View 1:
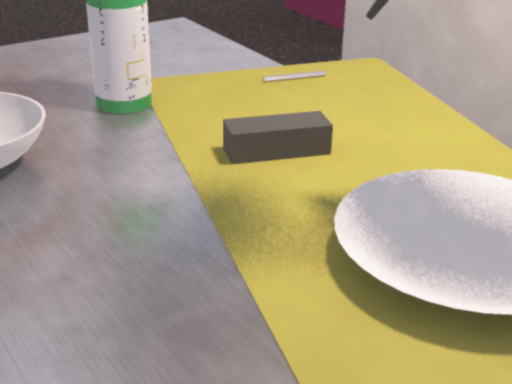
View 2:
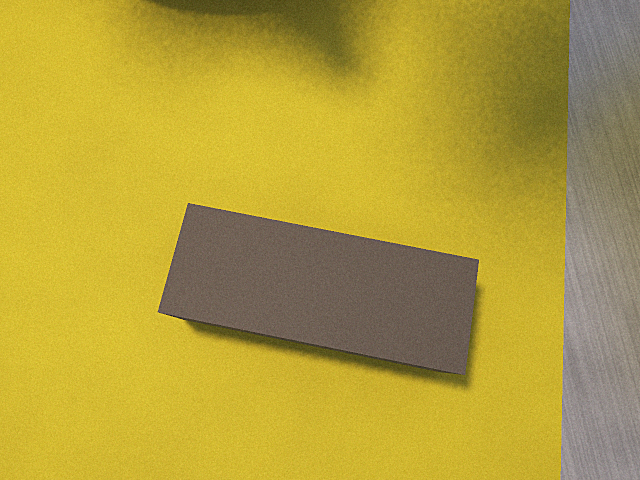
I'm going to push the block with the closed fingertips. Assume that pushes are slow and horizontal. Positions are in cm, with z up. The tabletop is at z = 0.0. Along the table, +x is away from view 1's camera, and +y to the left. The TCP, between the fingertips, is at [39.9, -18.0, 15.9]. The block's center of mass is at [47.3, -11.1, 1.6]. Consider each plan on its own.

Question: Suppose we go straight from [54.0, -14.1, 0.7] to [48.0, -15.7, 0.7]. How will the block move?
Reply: It slides, and turns clockwise by about 25° (seen from above).

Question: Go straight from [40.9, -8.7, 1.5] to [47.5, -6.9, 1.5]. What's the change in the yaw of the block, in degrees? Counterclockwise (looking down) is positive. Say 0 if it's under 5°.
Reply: -32

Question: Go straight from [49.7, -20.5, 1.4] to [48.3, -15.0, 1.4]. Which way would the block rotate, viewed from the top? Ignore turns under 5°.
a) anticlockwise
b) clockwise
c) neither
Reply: c

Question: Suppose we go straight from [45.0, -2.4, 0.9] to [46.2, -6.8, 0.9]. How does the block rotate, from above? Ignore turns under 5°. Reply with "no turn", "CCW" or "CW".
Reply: no turn

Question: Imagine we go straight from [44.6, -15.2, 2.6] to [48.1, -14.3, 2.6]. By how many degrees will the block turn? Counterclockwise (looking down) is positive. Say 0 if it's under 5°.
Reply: 20

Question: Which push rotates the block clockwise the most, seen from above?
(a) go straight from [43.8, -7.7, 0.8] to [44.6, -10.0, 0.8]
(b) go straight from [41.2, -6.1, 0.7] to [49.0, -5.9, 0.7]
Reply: (b)
